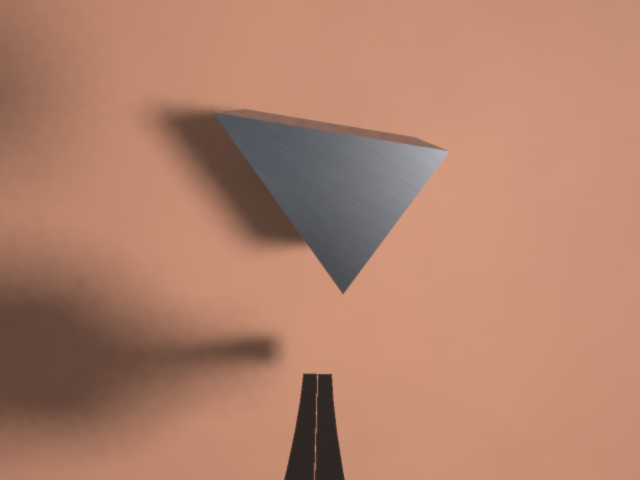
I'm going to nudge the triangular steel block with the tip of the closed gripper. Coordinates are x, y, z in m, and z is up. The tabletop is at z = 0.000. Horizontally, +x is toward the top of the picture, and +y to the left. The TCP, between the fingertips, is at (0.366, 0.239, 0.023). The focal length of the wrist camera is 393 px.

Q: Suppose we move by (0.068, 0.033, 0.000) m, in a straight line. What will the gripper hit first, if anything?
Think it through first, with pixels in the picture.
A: Path of the gripper's tip: (317, 386) to (198, 187)
Height above the table: 0.023 m to 0.023 m
Nothing is in the way.
Answer: Nothing
